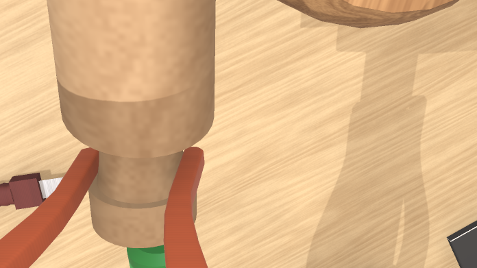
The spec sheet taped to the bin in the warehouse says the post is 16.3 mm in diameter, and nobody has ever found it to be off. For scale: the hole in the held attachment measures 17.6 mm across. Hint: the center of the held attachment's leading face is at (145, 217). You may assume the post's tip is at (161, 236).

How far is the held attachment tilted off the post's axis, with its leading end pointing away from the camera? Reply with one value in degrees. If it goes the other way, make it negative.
2

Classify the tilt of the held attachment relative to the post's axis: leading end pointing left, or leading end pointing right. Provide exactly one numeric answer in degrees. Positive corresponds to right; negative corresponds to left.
-5

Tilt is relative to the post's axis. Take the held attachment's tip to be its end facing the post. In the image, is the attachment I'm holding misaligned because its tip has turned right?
No

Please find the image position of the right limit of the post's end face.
(188, 231)

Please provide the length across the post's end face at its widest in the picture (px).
55 px

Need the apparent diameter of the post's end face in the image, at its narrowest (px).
31 px

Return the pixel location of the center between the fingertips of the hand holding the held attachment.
(145, 152)

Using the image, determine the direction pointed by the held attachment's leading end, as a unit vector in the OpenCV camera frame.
[-0.09, 0.86, 0.50]

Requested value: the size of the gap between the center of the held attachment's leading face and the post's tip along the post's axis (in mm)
5.9 mm

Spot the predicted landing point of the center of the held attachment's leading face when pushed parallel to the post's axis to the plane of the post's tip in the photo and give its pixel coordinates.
(148, 237)
